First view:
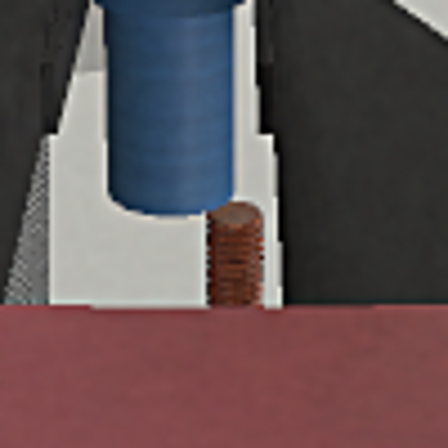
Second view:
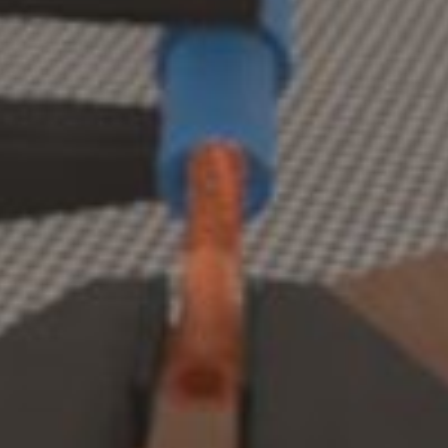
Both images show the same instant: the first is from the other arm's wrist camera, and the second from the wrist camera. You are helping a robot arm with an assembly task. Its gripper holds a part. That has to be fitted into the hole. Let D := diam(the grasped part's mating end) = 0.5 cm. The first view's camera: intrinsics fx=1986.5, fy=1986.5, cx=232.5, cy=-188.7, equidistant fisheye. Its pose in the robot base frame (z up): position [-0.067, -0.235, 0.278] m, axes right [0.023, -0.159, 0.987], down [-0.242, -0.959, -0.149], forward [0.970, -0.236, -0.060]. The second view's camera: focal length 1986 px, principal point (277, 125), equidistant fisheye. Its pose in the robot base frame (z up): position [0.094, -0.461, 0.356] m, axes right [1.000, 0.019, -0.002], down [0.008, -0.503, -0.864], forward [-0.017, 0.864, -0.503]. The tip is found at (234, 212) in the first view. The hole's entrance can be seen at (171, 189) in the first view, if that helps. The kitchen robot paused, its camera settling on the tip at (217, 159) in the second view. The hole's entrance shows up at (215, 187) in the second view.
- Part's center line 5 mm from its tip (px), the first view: (234, 264)
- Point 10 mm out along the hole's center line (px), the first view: (173, 292)
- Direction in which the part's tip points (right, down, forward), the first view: [0.00, -0.97, -0.24]
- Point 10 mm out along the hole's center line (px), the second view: (211, 260)
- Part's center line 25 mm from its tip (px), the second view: (204, 359)
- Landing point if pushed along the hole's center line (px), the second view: (217, 143)
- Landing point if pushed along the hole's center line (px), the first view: (234, 187)
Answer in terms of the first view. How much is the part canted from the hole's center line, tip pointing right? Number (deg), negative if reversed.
0
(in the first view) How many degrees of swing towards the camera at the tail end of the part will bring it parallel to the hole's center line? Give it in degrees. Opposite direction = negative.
0
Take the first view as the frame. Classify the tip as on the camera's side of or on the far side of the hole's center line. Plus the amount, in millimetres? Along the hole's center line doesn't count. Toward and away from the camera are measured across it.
Far side, 0.2 mm
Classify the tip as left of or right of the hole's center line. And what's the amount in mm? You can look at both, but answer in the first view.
Right, 5.3 mm
